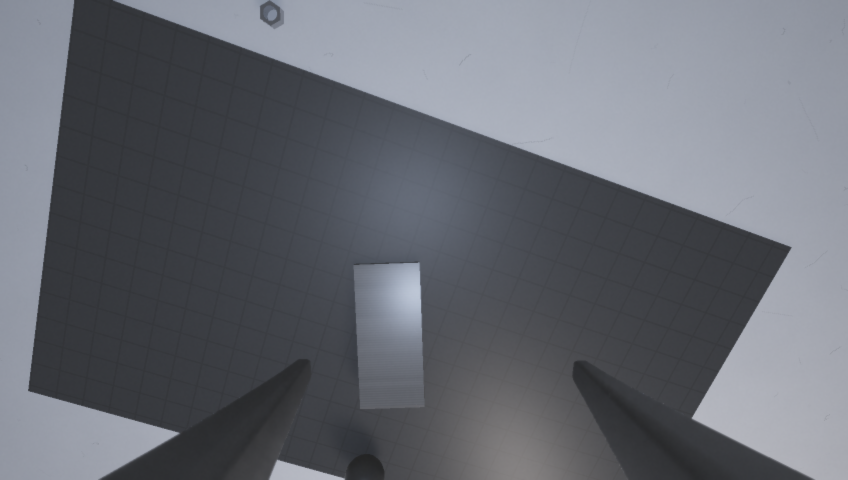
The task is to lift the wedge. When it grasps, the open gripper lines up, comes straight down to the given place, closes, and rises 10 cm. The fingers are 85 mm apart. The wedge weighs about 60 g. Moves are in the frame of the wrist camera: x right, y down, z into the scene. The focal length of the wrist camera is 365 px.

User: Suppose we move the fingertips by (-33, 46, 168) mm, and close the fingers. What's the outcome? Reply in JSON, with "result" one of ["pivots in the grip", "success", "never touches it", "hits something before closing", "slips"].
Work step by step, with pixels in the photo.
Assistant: Open fingertips: (334, 351) and (443, 352)
Their height above the table: 6 mm
Way in: clear.
The fingers overlap it by 10 mm from their tips.
Width at the pads: 49 mm
Once gripped, the pads press on it head-on.
Weight: about 60 g
Center of mass: (390, 350), 3 mm horizontally from the middle of where it's gripped
The pads can hold that.
Answer: {"result": "success"}
